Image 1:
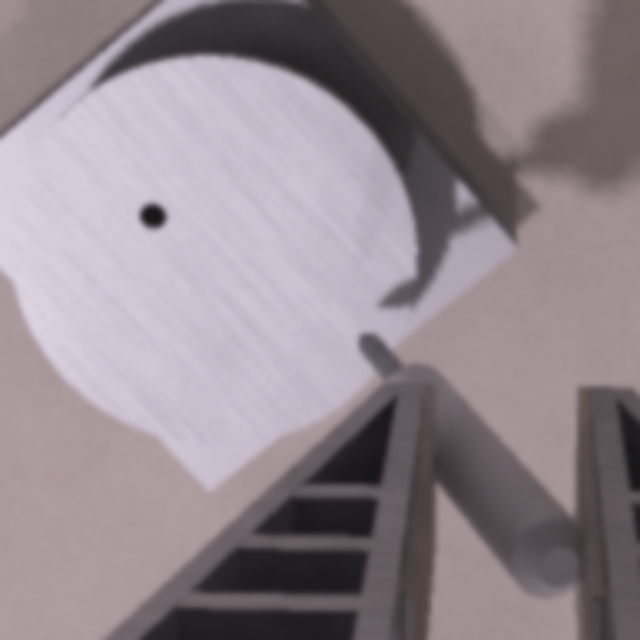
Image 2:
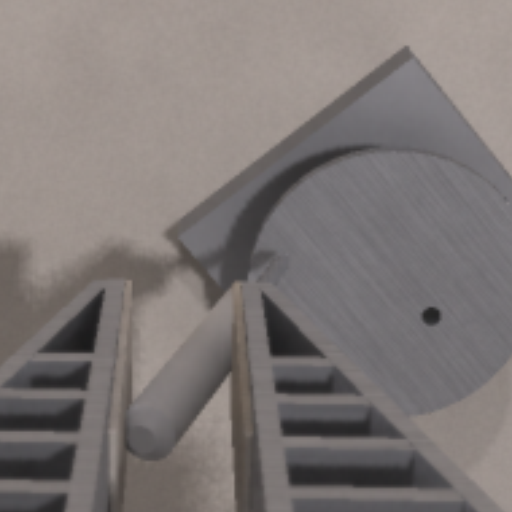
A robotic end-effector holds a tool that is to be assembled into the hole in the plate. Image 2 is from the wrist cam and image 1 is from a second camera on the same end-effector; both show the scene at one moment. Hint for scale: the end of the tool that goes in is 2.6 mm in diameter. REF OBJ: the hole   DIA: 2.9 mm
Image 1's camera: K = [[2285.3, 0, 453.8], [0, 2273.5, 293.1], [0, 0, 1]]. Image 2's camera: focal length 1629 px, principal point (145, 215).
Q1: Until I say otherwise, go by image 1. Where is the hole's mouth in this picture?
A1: (153, 216)
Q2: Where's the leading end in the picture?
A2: (361, 334)
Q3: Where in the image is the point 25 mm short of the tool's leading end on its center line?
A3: (427, 412)
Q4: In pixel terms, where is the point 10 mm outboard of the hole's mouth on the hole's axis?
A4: (139, 242)
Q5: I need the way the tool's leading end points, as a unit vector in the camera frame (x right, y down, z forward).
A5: [-0.29, -0.28, 0.92]
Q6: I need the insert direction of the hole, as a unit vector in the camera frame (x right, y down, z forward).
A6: [0.01, -0.30, 0.95]
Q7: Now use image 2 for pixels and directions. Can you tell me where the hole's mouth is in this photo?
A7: (431, 316)
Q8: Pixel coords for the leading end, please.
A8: (288, 255)
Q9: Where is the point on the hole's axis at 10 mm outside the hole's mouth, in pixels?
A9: (439, 342)
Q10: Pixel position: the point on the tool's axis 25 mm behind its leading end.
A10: (239, 317)
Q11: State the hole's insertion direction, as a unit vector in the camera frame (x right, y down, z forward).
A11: [0.05, -0.32, 0.95]
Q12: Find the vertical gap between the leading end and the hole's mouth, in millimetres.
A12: 5 mm
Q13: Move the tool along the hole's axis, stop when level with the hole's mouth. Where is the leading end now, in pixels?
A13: (287, 243)
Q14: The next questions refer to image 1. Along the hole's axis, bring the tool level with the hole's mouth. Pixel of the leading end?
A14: (363, 319)
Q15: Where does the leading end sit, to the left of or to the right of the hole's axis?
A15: Right
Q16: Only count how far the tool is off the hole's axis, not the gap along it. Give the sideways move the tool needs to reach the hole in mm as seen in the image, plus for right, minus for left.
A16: -24 mm
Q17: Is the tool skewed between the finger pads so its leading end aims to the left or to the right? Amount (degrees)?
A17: Left, 18.3 degrees
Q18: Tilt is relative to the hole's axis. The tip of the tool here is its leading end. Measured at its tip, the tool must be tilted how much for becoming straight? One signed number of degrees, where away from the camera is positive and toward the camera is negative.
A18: -5.8°
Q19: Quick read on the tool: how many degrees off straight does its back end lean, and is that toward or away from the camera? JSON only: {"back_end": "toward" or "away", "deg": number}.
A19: {"back_end": "toward", "deg": 5.8}
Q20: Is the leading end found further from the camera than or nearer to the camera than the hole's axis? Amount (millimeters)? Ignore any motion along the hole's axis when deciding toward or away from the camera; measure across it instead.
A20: Further, 4 mm
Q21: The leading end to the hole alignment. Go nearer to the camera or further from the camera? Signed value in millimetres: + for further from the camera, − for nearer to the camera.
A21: -4
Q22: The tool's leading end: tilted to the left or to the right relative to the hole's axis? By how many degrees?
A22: Left, 16.1 degrees
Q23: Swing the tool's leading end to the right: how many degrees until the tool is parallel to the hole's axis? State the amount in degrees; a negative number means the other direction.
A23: 16.1
